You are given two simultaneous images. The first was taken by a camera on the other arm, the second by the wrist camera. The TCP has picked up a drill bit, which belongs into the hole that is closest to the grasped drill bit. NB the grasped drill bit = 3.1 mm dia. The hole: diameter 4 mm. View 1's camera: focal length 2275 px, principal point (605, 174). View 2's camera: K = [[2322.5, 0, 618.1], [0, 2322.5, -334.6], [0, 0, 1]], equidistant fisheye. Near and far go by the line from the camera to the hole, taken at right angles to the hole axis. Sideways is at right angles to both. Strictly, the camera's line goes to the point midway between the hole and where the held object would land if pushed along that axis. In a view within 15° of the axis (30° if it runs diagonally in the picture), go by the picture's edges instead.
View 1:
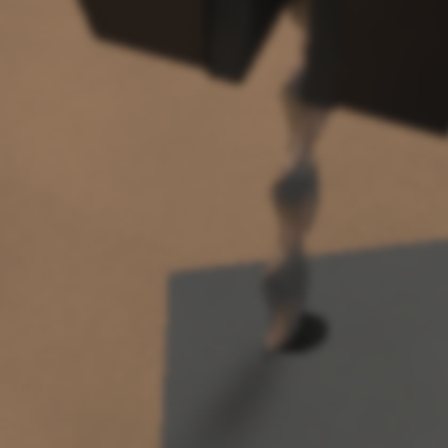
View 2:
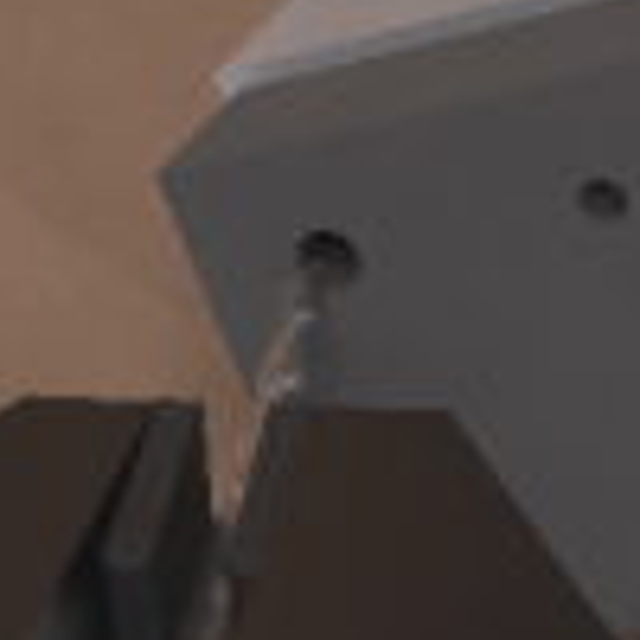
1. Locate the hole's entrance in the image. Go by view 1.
(298, 332)
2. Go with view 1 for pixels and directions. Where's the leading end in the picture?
(277, 342)
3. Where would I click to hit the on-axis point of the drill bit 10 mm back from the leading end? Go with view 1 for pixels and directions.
(290, 230)
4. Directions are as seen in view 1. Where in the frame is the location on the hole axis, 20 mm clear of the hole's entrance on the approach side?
(251, 89)
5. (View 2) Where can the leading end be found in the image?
(313, 282)
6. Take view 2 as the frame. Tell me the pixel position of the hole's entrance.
(328, 260)
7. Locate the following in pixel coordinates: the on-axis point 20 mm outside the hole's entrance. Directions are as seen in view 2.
(196, 431)
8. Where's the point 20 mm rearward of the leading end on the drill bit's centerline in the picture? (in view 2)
(265, 456)
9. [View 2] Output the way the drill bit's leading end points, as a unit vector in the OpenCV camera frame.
[0.00, -0.19, 0.98]
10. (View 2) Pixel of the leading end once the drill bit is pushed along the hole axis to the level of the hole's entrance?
(315, 280)
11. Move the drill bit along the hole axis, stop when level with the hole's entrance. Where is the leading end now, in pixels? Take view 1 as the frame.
(278, 346)
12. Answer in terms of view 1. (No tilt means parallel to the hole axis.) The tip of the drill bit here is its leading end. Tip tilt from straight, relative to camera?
5° away from the camera.
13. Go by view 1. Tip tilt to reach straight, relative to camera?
5° toward the camera.
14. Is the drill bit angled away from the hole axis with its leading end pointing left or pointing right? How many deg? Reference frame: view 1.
Left, 12 degrees
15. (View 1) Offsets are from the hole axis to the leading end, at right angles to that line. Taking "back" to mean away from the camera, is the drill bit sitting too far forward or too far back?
too far forward
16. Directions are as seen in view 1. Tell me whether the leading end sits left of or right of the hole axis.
Left
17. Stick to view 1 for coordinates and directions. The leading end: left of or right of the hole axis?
Left
